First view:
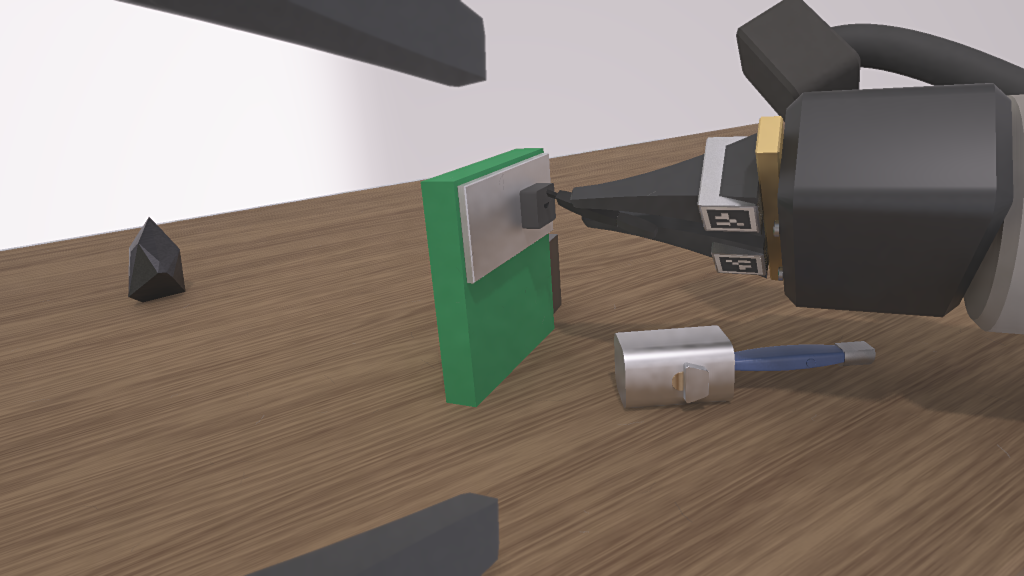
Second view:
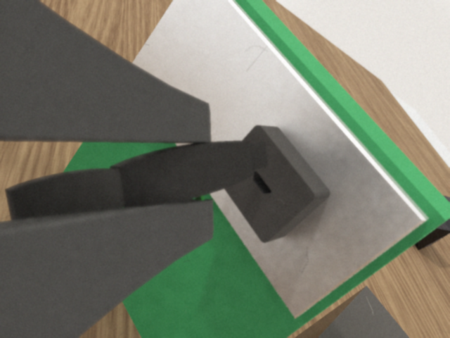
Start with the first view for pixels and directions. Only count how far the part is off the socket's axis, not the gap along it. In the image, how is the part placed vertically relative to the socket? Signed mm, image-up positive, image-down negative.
+4.5 mm
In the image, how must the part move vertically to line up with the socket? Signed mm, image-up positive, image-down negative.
-4.5 mm
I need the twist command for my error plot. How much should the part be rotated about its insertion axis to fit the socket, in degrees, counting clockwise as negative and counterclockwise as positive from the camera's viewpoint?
40°
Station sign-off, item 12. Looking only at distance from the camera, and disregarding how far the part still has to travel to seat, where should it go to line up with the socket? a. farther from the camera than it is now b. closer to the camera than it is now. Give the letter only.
a
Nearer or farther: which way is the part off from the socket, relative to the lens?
Nearer
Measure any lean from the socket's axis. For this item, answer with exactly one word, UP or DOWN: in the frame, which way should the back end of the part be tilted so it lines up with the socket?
UP
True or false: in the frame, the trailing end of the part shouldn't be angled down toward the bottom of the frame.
True
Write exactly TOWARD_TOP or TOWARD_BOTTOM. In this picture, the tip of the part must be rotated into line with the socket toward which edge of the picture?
TOWARD_BOTTOM
